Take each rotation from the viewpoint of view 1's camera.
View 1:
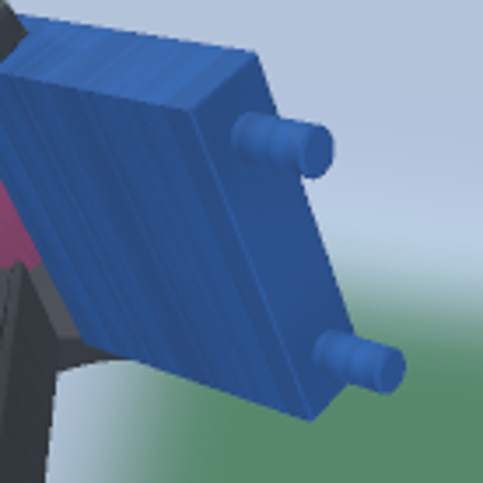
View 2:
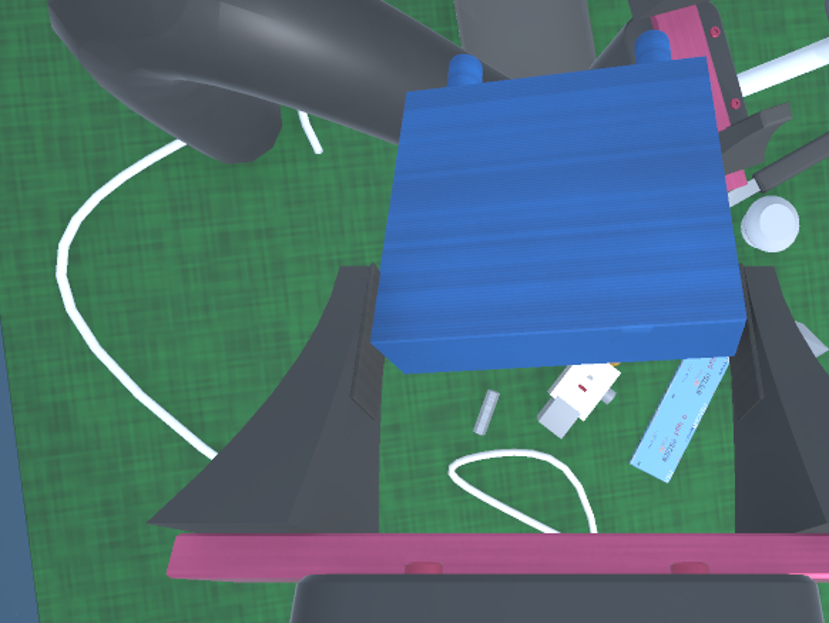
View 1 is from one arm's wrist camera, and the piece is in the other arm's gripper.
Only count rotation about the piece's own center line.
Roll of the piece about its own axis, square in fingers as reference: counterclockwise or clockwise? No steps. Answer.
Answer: clockwise

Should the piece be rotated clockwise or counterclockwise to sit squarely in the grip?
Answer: counterclockwise

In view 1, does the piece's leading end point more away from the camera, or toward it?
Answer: toward
